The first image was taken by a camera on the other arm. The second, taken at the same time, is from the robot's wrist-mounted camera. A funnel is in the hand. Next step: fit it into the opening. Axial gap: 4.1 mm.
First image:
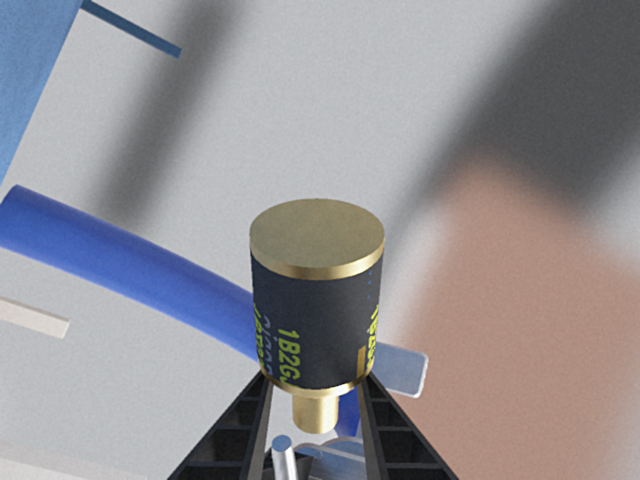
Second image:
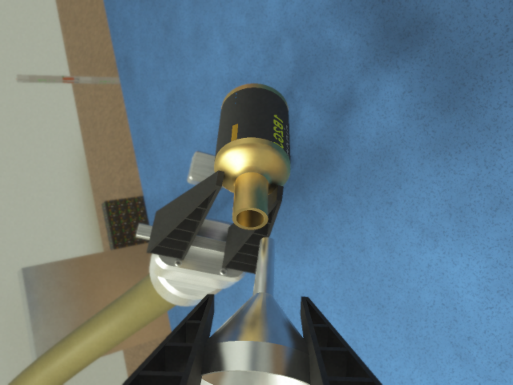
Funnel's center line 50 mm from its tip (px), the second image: [259, 342]
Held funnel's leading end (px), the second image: [267, 242]
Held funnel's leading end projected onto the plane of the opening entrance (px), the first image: [281, 435]
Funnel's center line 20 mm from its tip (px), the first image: [286, 477]

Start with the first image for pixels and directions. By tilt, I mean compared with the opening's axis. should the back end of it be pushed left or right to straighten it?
left

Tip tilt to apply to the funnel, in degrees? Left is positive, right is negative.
-4°
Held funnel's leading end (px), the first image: [281, 443]
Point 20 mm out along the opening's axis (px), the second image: [248, 255]
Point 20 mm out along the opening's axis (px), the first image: [314, 450]
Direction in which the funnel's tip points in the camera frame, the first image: [-0.05, -0.84, -0.54]
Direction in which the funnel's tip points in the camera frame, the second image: [0.08, -0.72, 0.68]
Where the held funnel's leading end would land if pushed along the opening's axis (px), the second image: [267, 235]

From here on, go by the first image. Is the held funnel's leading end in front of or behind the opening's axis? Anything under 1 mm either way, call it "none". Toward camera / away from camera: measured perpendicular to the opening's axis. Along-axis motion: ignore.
In front

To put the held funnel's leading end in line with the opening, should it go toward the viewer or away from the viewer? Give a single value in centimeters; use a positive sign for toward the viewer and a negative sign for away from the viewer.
-0.85
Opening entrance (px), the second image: [250, 218]
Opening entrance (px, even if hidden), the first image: [314, 415]

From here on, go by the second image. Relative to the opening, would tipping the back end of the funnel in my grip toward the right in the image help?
Yes

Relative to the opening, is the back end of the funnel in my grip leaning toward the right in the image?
No

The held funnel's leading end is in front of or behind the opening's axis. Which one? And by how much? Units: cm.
Behind, 1.22 cm

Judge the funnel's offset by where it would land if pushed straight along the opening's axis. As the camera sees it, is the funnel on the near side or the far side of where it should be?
the far side
